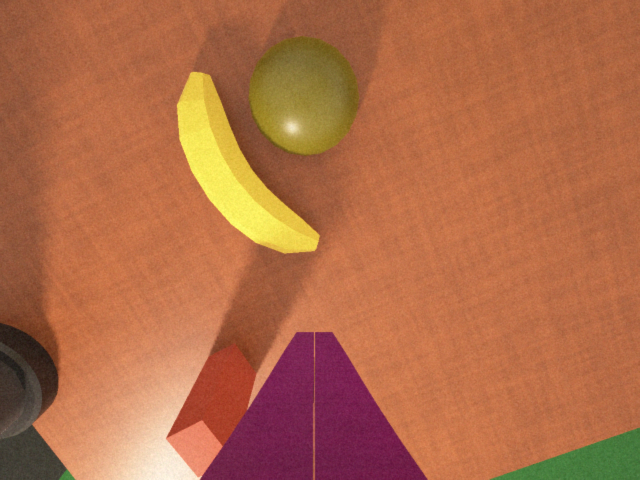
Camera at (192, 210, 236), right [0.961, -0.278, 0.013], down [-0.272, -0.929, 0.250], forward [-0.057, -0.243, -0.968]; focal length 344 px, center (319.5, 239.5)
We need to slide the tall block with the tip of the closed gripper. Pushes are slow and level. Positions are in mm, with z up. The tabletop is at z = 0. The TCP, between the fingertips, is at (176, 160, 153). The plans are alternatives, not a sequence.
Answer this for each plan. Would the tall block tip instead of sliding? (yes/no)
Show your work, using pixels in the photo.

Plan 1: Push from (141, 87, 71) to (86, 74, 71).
Center of mass: (218, 400)
Path: (290, 396) to (205, 438)
The push is 71 mm up, and the edge of the base is 12 mm past the center of mass.
Tipping takes table friction over about 0.2, and most tables have more.
Answer: yes

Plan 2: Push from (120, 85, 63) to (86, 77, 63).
Center of mass: (218, 400)
Path: (257, 397) to (209, 422)
The push is 63 mm up, and the edge of the base is 12 mm past the center of mass.
Tipping takes table friction over about 0.2, and most tables have more.
Answer: yes
